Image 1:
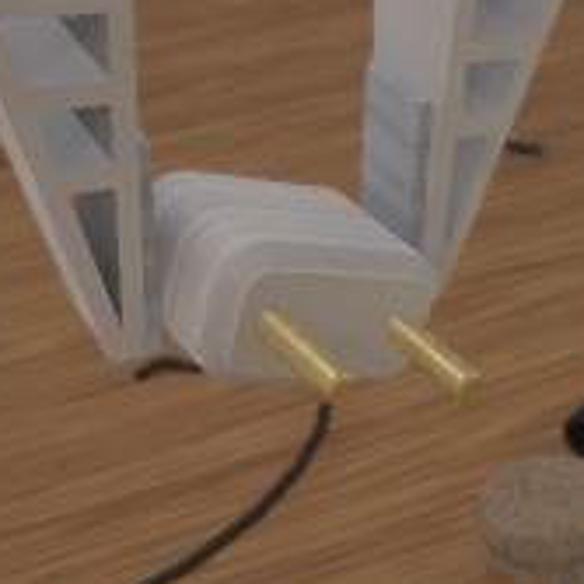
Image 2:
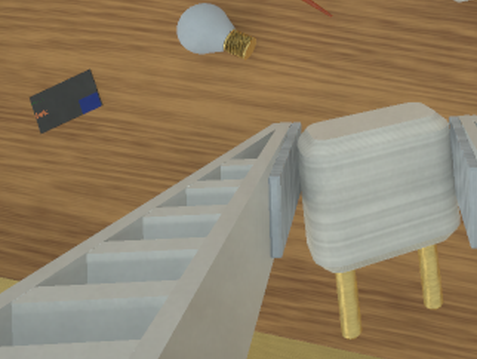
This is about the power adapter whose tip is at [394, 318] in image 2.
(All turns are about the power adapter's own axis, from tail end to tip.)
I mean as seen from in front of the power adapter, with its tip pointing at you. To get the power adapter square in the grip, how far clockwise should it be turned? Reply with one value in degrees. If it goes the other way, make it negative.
-17
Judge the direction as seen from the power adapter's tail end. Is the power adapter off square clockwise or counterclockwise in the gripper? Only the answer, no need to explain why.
Counterclockwise
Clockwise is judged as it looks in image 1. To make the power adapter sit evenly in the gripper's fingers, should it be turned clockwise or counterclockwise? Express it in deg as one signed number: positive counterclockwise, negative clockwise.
17
